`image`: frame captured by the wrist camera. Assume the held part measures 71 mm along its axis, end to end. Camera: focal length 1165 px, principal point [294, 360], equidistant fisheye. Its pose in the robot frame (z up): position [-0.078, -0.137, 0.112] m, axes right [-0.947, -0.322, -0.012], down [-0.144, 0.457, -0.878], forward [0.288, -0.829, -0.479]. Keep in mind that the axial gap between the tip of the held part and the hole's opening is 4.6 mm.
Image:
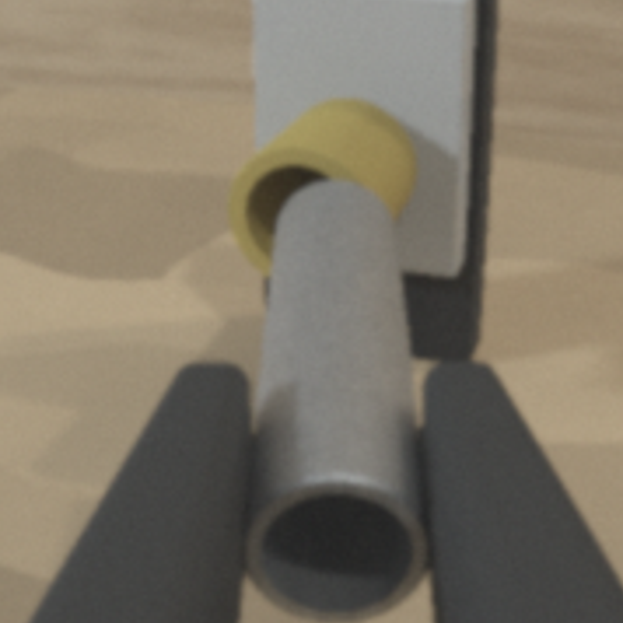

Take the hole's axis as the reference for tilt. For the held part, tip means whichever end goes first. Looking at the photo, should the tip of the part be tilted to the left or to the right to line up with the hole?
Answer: To the right.

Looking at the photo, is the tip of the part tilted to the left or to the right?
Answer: To the left.

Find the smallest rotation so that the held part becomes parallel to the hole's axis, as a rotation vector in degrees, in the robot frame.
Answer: [0, 0, -17]

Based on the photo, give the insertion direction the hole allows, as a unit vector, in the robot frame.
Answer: [0.00, -1.00, 0.00]

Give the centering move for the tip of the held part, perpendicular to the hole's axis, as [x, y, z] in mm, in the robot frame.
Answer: [6.8, 0.0, -0.1]
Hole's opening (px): [299, 219]
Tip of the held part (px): [335, 236]
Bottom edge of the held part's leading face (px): [334, 289]
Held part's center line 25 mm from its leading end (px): [335, 315]
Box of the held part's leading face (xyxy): [276, 180, 394, 289]
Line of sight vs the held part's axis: 22.5 degrees
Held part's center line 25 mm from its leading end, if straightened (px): [275, 311]
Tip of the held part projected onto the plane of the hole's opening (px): [344, 224]
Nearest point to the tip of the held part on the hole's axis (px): [289, 231]
